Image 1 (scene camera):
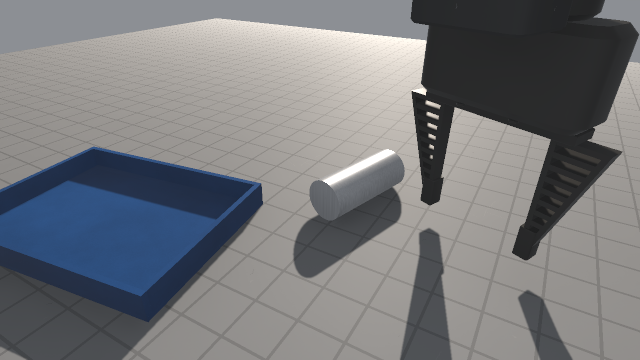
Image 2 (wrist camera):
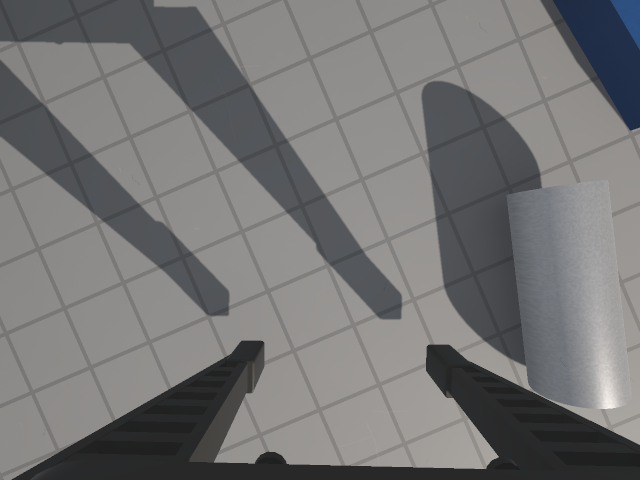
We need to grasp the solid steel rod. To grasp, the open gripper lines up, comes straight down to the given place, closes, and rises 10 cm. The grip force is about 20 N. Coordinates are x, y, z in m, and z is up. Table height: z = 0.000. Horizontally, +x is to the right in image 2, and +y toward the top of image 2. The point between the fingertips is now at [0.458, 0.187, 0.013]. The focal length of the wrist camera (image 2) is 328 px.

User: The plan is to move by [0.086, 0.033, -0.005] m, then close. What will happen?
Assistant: It's held firmly, and lifts cleanly.
